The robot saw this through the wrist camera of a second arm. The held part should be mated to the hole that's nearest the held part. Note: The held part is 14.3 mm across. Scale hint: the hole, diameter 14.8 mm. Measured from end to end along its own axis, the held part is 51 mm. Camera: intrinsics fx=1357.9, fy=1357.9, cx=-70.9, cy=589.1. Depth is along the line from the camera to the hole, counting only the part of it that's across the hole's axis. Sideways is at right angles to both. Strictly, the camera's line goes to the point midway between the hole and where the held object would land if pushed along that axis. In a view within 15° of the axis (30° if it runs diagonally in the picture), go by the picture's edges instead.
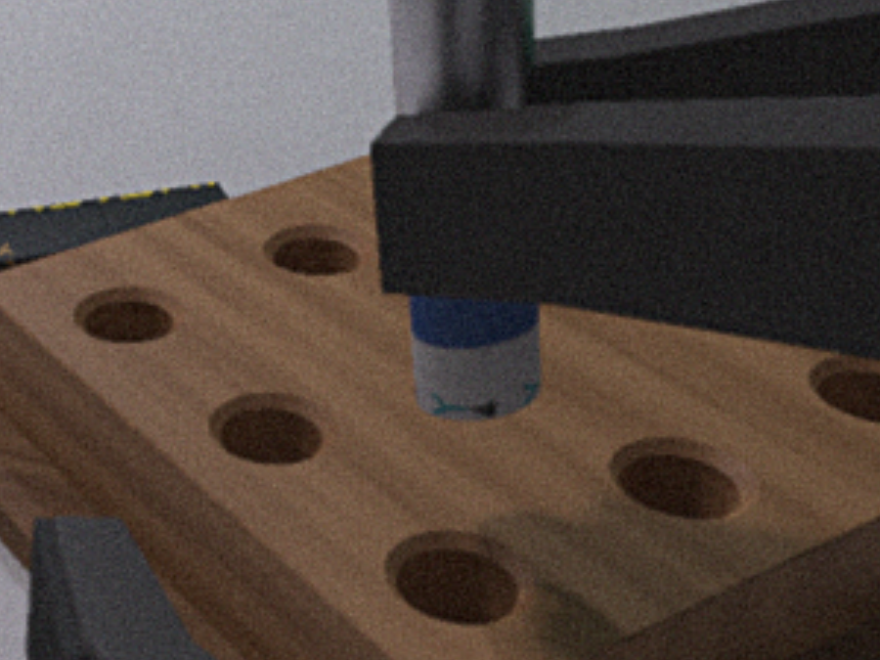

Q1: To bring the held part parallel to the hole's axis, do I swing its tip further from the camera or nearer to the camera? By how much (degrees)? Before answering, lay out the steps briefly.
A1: If it were straight, the held part would be seen about 57° from end-on
It's seen about 62° from end-on
Its back end leans 62 - 57 = 5° further from the camera, so its tip points nearer to the camera
=> further, 5°
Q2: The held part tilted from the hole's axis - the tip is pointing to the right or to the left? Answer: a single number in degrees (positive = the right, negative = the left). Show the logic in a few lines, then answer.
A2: Tip at [477, 395]
30 mm back along its center line: [467, 156]
If it were straight, that would be at [529, 163]
The difference has a component of 63.9 px to the left
At about 9.67 px/mm, that's 63.9 / 9.67 = 6.6 mm
Its back end leans asin(6.6 / 30) = 13° that way, so its tip points to the right
=> +13
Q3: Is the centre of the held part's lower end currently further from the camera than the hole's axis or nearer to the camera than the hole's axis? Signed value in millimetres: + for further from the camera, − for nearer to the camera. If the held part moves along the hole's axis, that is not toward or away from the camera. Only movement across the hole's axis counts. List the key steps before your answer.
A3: Tip at [477, 395], hole at [459, 576]
Gap along the axis ≈ 18.3 mm
Pushed straight in, it lands at [451, 511]
Its miss has a component of 62.2 px further from the camera
Scale that way ≈ 4.88 px/mm
Offset = 62.2 / 4.88 = 12.7 mm
=> +12.7
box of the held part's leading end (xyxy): [416, 367, 540, 423]
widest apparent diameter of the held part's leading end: 125 px
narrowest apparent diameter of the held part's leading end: 54 px
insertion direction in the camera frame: [0.08, 0.74, 0.66]
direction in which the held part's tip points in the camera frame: [0.25, 0.81, 0.53]
